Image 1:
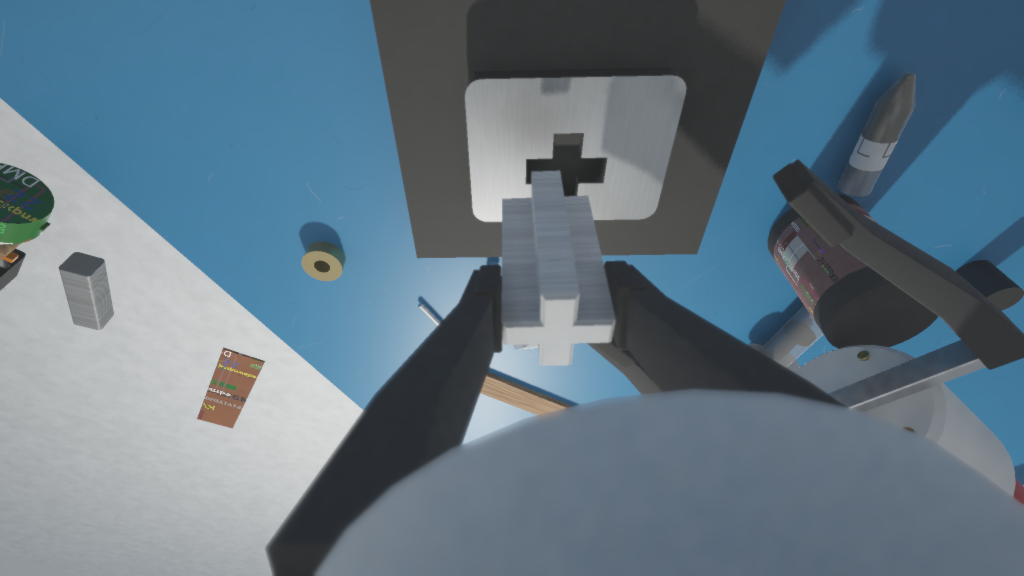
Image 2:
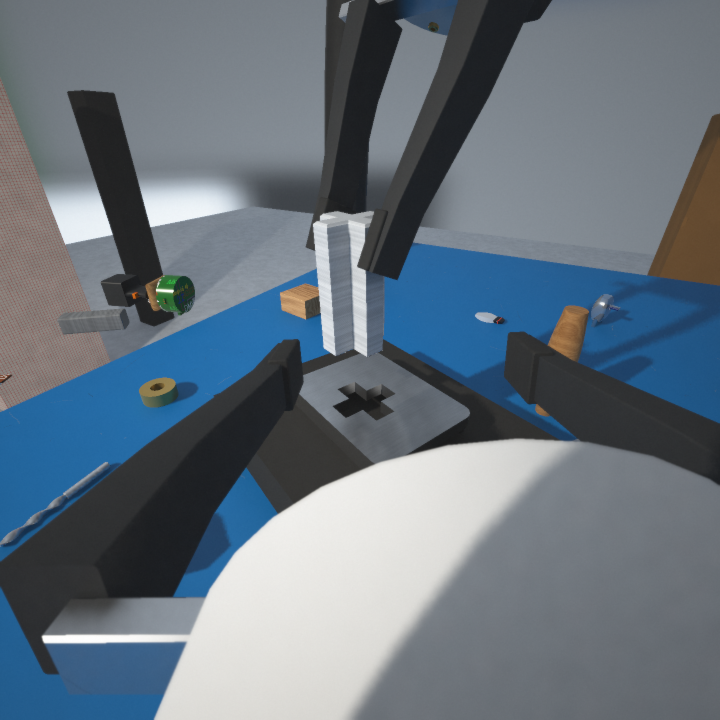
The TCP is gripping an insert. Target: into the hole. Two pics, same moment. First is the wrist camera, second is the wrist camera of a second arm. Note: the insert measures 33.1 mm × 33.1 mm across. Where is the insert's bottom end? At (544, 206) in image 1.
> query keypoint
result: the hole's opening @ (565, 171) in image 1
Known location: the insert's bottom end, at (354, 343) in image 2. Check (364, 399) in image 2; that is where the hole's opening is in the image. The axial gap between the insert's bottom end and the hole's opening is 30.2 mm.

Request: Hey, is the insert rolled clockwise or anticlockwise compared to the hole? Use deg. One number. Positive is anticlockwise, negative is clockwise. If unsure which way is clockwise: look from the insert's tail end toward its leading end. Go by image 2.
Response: 1
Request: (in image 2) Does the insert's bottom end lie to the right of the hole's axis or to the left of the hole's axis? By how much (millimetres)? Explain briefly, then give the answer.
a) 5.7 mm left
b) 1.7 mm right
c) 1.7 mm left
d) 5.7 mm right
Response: Leading end at (354, 343), hole at (364, 399)
Gap along the axis ≈ 30.2 mm
Pushed straight in, it lands at (354, 389)
Its miss has a component of 10.1 px to the left
Scale that way ≈ 1.76 px/mm
Offset = 10.1 / 1.76 = 5.7 mm
Answer: a
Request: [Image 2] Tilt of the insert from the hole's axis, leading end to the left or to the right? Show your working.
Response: Leading end at (354, 343)
50 mm back along its center line: (351, 250)
If it were straight, that would be at (354, 250)
The difference has a component of 3.3 px to the left
At about 2.13 px/mm, that's 3.3 / 2.13 = 1.5 mm
Its tail end leans asin(1.5 / 50) = 2° that way, so its leading end points to the right
Answer: Right
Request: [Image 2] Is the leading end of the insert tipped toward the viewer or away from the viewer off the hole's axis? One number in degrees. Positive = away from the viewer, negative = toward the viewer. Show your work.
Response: Leading end at (354, 343)
50 mm back along its center line: (351, 250)
If it were straight, that would be at (354, 250)
The difference has a component of 0.5 px toward the viewer
At about 0.57 px/mm, that's 0.5 / 0.57 = 0.9 mm
Its tail end leans asin(0.9 / 50) = 1° that way, so its leading end points away from the viewer
Answer: 1
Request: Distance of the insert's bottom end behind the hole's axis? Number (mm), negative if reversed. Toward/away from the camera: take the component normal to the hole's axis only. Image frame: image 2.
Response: 10.1
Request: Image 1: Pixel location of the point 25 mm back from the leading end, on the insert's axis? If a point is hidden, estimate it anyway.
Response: (548, 247)
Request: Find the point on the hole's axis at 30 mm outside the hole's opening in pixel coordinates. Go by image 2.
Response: (365, 353)
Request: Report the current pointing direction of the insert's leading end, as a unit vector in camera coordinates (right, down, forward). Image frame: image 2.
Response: [0.02, 0.85, 0.53]
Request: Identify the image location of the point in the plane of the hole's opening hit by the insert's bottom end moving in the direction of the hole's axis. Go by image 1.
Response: (539, 168)
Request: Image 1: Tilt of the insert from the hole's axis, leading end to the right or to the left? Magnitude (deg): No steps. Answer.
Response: Right, 1°
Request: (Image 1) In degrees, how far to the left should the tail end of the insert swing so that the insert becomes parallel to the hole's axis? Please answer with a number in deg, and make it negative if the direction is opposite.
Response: -1
